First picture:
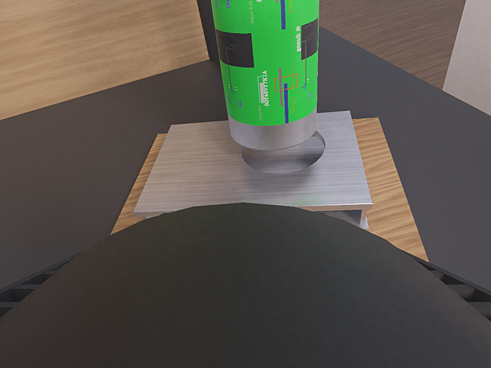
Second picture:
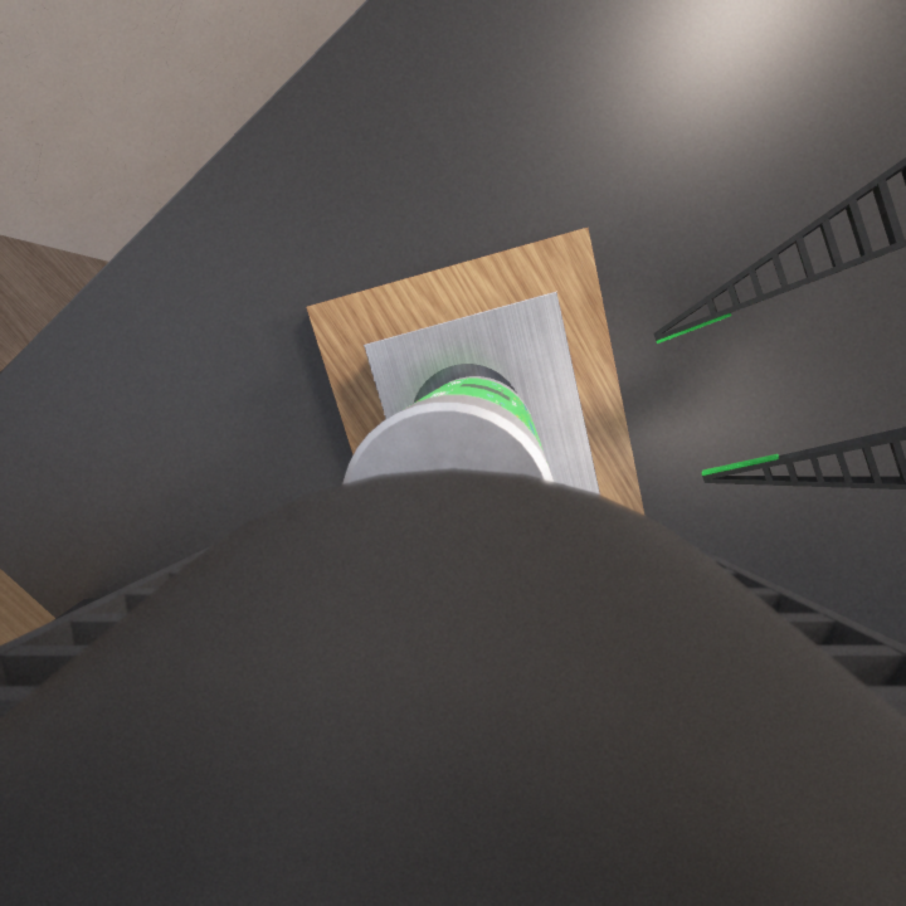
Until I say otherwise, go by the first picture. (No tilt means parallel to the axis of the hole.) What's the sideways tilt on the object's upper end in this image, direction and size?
Right, 2°

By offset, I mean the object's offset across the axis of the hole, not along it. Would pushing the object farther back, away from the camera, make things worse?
No

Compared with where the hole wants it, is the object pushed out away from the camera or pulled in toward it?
Pulled in

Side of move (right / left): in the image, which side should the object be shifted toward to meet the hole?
Right

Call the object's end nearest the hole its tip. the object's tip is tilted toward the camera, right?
yes
